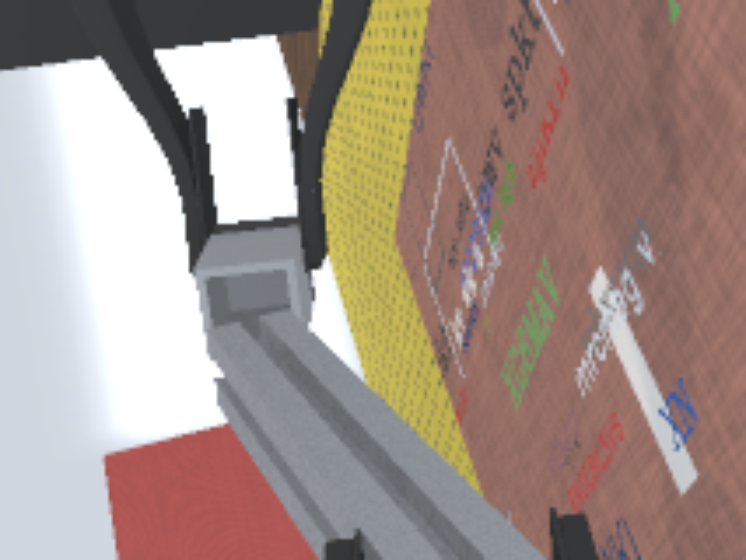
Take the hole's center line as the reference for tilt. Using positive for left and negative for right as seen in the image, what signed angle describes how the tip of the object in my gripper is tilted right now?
20.4°
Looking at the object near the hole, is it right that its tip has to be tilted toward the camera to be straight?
Yes
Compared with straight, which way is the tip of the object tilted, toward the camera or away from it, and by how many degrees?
Away from the camera, 10.3°
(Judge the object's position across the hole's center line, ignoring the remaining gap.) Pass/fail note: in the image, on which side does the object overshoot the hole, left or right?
Right
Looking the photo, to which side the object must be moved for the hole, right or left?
Left
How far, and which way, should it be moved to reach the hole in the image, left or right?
3 mm left
